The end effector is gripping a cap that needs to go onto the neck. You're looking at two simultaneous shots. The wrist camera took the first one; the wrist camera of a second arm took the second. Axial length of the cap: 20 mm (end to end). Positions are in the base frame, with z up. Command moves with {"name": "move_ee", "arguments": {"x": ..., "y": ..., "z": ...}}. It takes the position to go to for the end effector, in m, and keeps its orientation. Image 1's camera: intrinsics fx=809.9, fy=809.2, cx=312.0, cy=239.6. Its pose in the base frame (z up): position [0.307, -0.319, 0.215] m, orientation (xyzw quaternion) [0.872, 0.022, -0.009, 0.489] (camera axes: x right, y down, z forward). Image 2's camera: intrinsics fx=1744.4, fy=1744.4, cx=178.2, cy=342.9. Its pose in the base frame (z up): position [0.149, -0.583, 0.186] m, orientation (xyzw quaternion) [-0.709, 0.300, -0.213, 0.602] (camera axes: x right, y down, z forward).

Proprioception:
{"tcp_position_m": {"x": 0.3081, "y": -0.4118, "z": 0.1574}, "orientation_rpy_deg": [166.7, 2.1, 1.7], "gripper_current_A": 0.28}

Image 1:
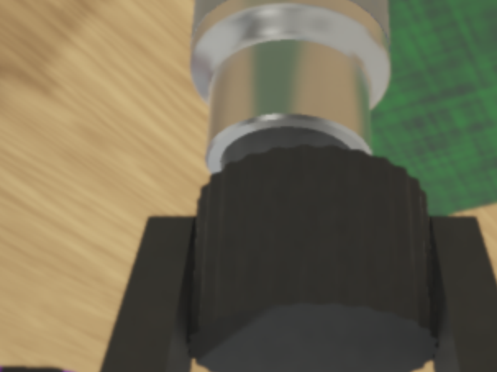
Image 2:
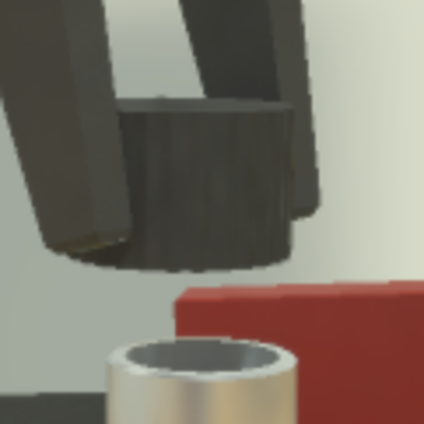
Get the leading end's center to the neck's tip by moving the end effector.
{"name": "move_ee", "arguments": {"x": 0.3043, "y": -0.4194, "z": 0.1448}}
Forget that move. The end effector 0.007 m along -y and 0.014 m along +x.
{"name": "move_ee", "arguments": {"x": 0.3221, "y": -0.4188, "z": 0.1574}}
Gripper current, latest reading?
0.28 A
